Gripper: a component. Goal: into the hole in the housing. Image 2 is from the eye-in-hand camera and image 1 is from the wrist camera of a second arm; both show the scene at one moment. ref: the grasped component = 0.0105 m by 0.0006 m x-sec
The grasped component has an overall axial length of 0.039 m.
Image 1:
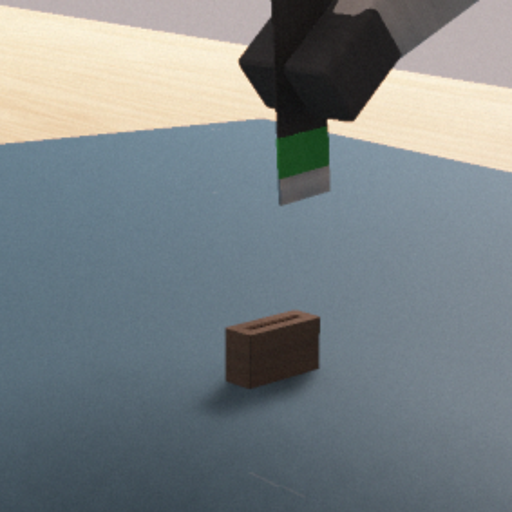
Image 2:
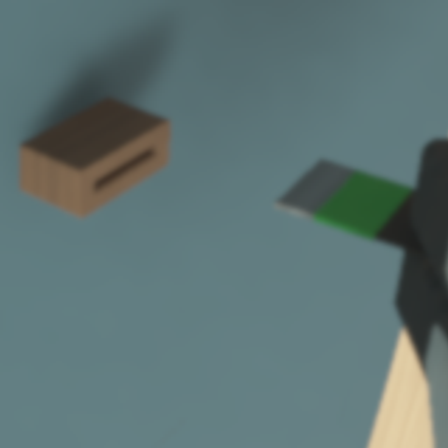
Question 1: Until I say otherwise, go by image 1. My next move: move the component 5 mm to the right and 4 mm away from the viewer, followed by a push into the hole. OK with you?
Not yet. That move goes the wrong way. Tilt the component's rear end 3° to the right and 4° away from the viewer, pivoting on its tip. Move the component 5 mm to the left and 4 mm away from the viewer. Then guide it straight in.
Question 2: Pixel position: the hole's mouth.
[273, 322]
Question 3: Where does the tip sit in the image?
[304, 198]
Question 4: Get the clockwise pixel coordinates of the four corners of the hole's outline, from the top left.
[245, 328], [295, 315], [300, 316], [250, 329]
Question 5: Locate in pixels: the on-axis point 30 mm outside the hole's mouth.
[275, 129]
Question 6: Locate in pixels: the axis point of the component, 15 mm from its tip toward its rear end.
[301, 98]
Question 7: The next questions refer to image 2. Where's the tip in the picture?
[298, 182]
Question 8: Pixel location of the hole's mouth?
[127, 167]
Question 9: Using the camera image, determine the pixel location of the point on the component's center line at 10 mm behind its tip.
[394, 213]
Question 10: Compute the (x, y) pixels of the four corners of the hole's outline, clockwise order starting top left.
[95, 182], [157, 145], [157, 153], [95, 191]
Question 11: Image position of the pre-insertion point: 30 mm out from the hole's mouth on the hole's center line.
[375, 271]
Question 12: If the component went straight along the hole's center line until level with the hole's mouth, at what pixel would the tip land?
[129, 116]
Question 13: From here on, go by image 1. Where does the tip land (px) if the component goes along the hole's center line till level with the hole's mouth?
[302, 330]
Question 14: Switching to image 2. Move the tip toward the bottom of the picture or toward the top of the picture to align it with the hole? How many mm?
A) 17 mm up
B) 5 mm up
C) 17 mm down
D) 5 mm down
D
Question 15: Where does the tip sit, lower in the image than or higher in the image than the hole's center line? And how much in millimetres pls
higher, 5 mm
